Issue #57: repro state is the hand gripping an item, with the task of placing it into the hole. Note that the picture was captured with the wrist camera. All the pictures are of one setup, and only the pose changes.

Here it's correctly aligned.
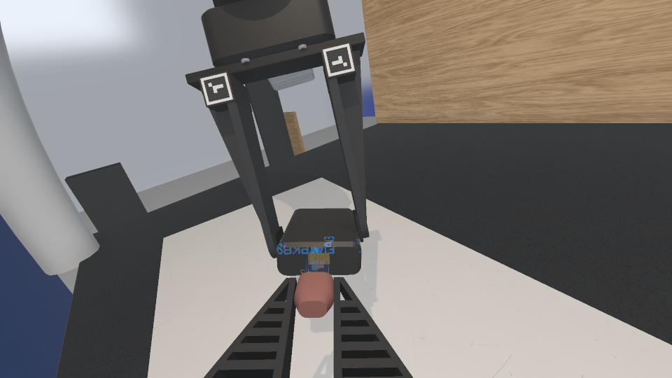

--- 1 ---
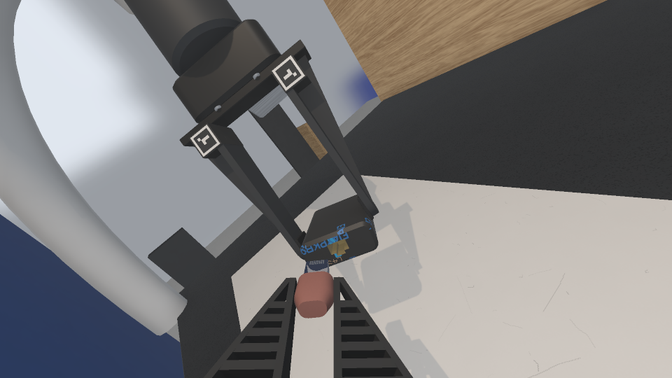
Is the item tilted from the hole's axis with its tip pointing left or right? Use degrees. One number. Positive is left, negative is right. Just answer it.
3
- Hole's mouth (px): (338, 246)
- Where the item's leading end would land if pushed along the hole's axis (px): (322, 245)
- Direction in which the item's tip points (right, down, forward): [0.00, -0.24, 0.97]
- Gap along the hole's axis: 2.37 cm

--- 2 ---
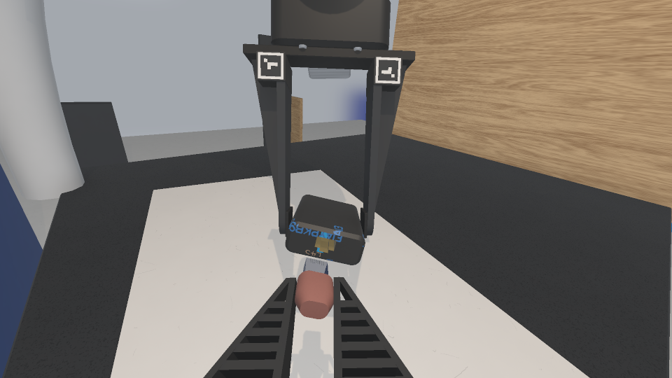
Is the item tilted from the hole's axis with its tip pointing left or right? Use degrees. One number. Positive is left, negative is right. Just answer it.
4
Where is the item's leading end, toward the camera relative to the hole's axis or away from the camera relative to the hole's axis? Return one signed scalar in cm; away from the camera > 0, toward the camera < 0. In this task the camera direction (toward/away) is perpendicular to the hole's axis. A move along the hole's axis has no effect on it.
0.27
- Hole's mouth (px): (325, 243)
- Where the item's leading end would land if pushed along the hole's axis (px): (318, 246)
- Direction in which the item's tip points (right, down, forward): [-0.06, -0.26, 0.96]
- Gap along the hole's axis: 2.06 cm
